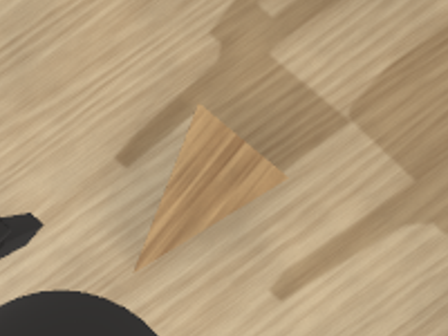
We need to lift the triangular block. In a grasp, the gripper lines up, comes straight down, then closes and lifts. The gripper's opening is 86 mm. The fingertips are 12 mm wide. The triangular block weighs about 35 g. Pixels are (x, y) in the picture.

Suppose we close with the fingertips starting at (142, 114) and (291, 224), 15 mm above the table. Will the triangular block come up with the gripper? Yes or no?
Yes
